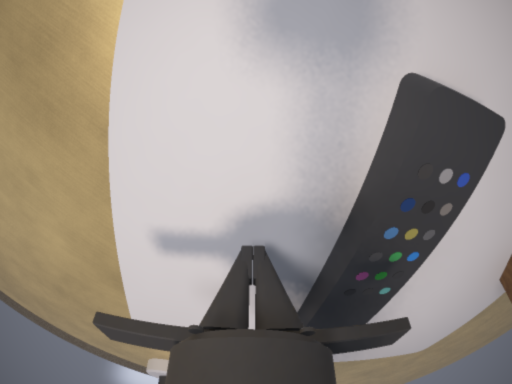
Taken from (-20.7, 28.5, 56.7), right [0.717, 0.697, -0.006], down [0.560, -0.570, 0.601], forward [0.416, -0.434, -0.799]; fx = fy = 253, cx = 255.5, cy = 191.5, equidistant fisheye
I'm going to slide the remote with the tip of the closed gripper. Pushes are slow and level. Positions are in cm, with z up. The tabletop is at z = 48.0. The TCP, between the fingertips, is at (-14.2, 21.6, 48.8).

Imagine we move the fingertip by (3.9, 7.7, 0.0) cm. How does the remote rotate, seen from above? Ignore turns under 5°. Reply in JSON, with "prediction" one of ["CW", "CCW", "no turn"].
{"prediction": "CW"}
